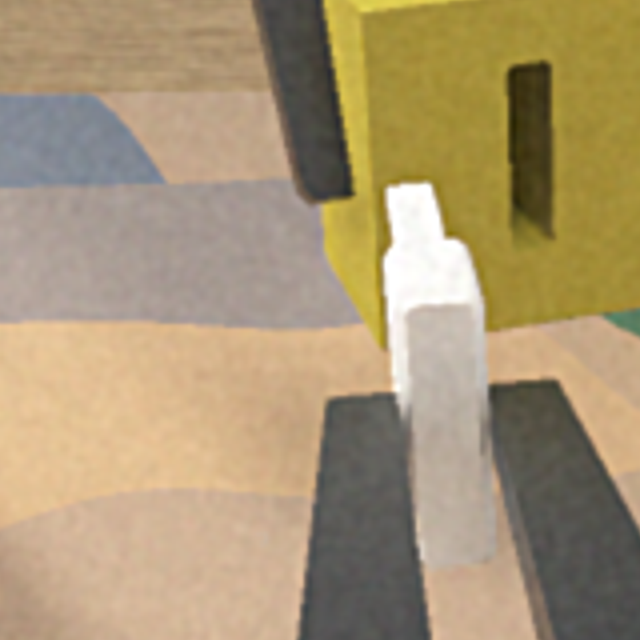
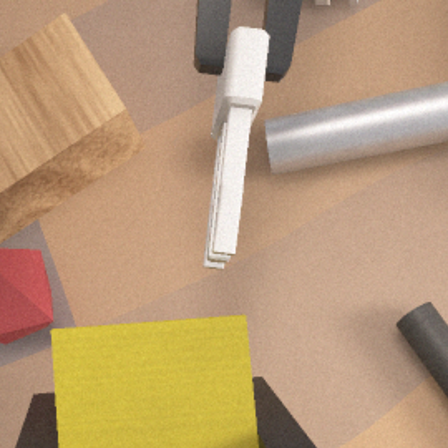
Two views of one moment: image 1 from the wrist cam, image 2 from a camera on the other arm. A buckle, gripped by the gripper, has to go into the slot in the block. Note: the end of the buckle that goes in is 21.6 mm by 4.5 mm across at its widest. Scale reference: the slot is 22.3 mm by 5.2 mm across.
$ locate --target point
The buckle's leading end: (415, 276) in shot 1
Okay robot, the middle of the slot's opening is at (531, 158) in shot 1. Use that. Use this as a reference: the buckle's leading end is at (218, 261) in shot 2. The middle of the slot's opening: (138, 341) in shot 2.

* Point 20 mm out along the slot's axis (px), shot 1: (591, 222)
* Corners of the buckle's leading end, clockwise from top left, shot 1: (387, 188), (431, 184), (442, 362), (400, 365)
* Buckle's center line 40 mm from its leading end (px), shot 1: (443, 421)
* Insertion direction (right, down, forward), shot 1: [-0.22, -0.44, 0.87]
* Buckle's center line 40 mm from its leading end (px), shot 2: (240, 71)
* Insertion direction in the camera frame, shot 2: [0.08, 0.99, -0.11]
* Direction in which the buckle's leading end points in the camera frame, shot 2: [-0.12, 0.99, 0.00]
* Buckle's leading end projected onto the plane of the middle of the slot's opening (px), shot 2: (225, 338)
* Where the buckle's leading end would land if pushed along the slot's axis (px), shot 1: (377, 220)
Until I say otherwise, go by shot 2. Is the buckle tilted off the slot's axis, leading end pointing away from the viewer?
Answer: Yes
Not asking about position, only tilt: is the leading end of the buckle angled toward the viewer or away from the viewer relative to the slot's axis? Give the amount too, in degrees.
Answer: Away, 5°
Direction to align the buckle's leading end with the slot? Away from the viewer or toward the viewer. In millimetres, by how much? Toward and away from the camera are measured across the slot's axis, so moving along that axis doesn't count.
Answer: Toward, 6.2 mm
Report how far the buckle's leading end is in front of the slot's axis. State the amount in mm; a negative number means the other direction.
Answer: -6.2
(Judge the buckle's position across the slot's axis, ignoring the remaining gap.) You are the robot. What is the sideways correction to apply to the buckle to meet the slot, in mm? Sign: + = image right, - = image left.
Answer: -17.5 mm
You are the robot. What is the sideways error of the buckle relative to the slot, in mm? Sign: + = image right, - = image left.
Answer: +17.5 mm
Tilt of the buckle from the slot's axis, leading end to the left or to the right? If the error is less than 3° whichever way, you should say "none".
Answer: Left
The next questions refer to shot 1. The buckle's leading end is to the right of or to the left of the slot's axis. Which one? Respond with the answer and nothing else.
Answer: Left
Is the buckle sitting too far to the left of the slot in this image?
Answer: Yes
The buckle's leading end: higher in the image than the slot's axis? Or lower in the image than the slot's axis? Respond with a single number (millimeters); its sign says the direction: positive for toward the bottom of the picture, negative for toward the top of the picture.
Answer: +5.9
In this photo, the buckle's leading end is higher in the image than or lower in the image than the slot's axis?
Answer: Lower
